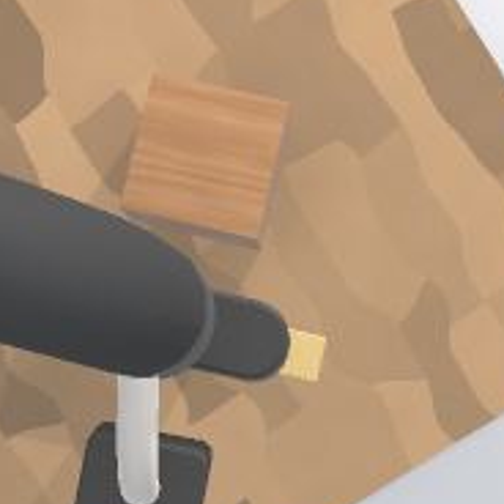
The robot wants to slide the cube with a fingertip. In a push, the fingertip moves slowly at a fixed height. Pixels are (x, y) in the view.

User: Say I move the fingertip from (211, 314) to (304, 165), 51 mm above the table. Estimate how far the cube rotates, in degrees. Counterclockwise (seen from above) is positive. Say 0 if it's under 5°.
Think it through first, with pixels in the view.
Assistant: In the view, it goes mostly up.
The center of mass is at (208, 163). Projected to the push's height, it's at (205, 156).
The push's line passes right of the center of mass.
Pushing up, right of the center of mass, turns it counterclockwise.
Answer: 42
